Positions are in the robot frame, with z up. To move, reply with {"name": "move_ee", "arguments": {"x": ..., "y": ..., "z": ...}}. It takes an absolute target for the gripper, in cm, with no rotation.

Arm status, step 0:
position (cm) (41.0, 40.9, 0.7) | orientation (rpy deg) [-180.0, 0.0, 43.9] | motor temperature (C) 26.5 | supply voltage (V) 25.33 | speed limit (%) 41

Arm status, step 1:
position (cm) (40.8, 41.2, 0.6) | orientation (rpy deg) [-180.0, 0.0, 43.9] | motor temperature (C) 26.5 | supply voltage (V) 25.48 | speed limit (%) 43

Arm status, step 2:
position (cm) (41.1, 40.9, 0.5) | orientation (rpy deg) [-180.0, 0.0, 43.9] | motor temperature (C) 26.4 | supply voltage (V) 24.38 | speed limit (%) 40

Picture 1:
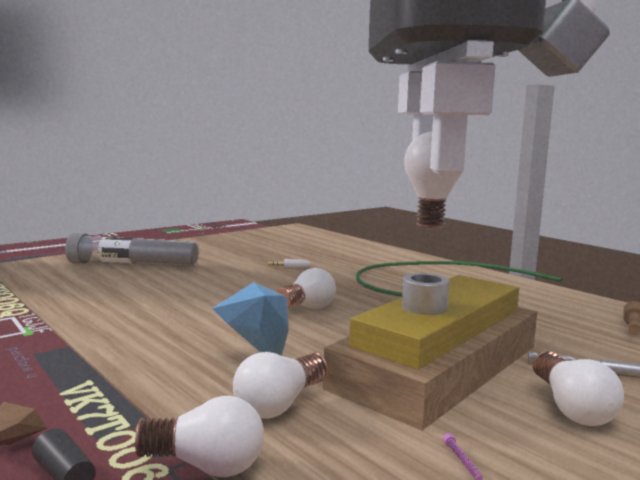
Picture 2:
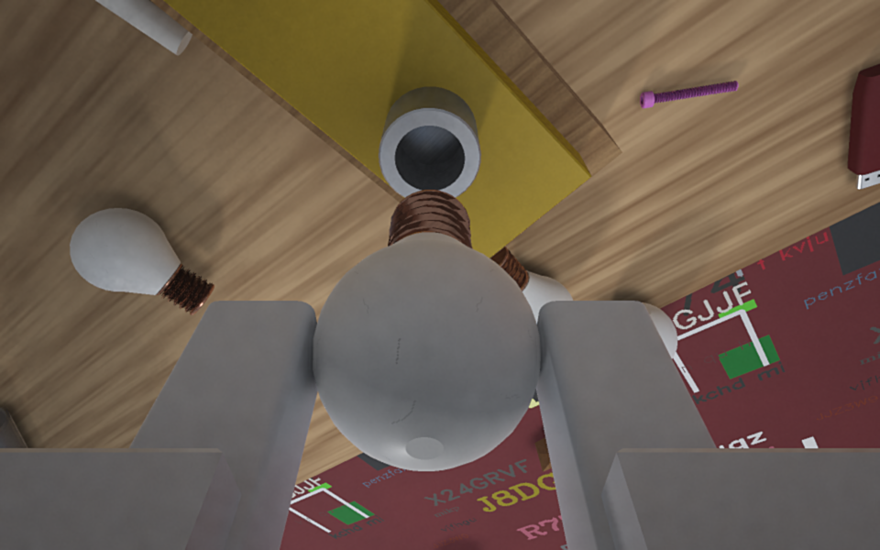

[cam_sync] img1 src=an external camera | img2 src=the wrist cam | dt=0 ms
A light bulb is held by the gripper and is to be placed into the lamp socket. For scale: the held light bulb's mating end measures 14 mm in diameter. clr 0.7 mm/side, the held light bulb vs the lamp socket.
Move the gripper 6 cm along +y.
{"name": "move_ee", "arguments": {"x": 41.1, "y": 46.9, "z": 0.5}}

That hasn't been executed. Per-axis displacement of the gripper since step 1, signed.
(0.3, -0.3, -0.1)

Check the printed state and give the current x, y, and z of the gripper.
(41.1, 40.9, 0.5)
